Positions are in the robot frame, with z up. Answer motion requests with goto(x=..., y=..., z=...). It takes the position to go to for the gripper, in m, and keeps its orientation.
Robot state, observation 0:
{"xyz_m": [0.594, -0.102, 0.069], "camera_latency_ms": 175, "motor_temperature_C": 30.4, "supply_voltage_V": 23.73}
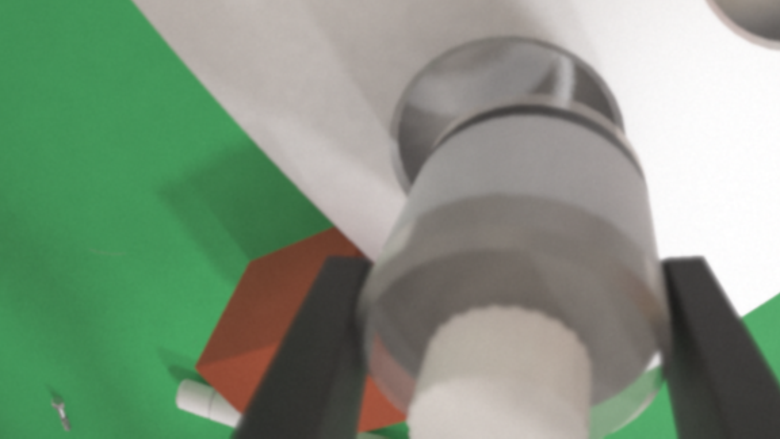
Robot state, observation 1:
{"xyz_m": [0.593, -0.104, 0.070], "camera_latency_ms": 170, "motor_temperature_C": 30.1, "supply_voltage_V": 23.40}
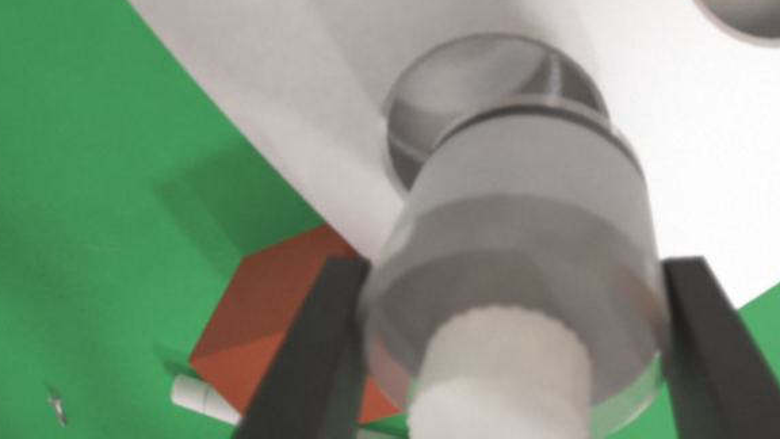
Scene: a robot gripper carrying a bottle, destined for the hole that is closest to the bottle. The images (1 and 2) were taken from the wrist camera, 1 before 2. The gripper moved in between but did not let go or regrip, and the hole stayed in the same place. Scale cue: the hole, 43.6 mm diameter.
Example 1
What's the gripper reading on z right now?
0.070

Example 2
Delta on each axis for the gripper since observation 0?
[-0.001, -0.002, 0.001]

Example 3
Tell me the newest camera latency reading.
170 ms

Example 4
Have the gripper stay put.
goto(x=0.593, y=-0.104, z=0.070)
